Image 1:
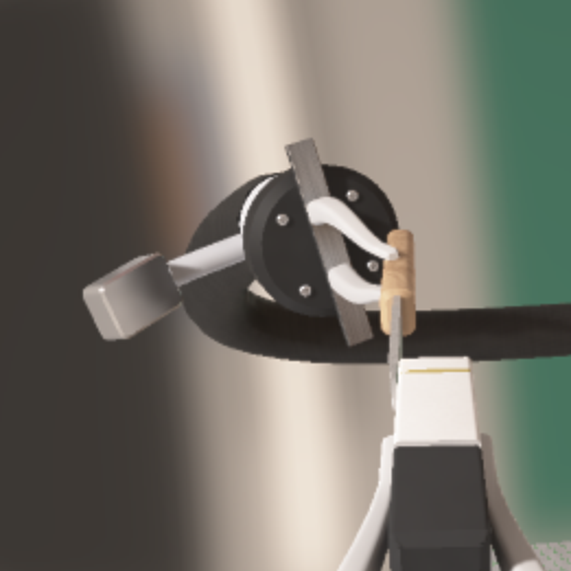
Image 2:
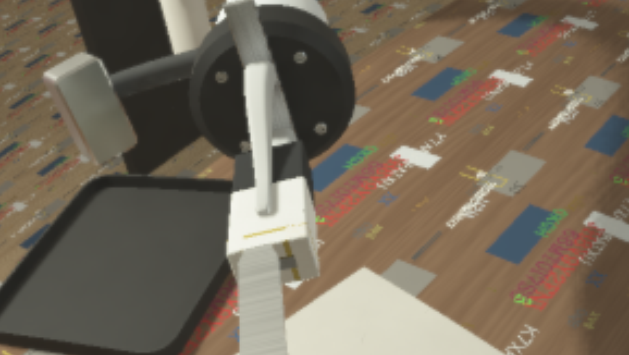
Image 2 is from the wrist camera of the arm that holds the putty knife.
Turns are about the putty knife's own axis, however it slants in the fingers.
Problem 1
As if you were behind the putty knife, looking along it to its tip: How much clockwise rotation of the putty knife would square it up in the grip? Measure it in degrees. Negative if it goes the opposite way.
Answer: +12

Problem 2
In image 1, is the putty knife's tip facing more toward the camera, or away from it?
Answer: Toward

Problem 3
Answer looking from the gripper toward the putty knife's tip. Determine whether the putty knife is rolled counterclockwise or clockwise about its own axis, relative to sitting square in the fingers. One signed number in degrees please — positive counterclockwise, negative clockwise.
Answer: +12

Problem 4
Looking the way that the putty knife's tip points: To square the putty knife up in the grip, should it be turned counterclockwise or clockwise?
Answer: Clockwise

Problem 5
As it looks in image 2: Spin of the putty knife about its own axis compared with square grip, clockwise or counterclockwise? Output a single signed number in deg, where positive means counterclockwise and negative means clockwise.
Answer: +12
